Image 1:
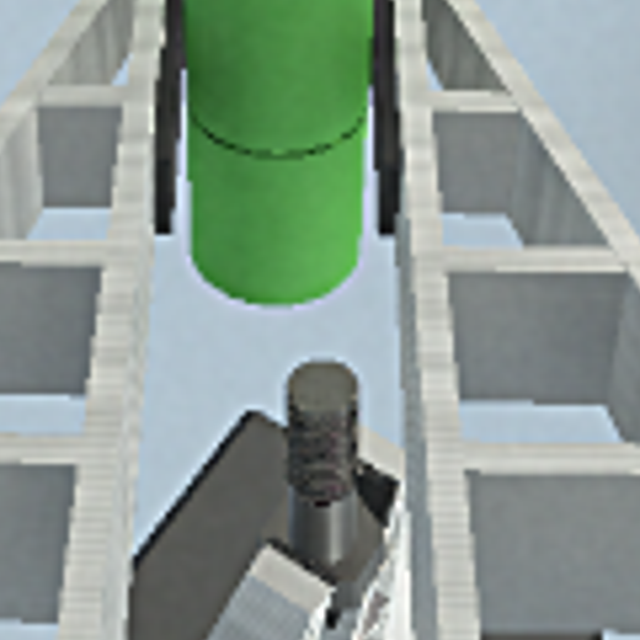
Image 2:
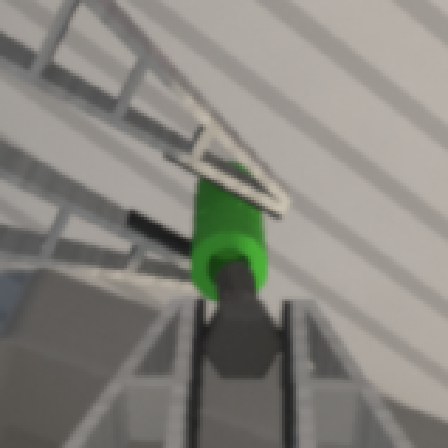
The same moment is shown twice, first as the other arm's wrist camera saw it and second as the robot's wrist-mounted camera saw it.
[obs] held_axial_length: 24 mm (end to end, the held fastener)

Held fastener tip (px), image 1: (322, 385)
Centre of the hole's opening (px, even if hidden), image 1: (275, 243)
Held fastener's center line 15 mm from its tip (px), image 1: (322, 504)
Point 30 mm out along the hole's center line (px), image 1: (271, 500)
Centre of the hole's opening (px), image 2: (228, 269)
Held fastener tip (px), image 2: (235, 279)
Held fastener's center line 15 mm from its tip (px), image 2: (239, 321)
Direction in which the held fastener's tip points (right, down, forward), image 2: [-0.03, -0.43, 0.90]
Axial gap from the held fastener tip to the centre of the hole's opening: 1.4 cm
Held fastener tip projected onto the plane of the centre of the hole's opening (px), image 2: (234, 245)
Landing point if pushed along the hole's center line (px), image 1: (327, 256)

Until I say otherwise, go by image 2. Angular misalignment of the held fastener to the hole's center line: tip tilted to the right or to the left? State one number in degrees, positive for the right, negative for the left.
-2

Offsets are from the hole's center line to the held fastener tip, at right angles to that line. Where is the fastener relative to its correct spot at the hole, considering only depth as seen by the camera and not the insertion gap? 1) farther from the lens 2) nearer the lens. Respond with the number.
2

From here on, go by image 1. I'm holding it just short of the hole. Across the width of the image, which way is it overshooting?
To the right.

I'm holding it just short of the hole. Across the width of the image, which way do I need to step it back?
To the left.

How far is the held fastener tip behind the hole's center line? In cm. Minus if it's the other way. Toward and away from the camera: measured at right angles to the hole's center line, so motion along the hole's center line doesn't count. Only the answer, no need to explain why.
-0.1

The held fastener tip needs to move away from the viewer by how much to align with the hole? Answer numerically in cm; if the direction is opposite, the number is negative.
+0.1
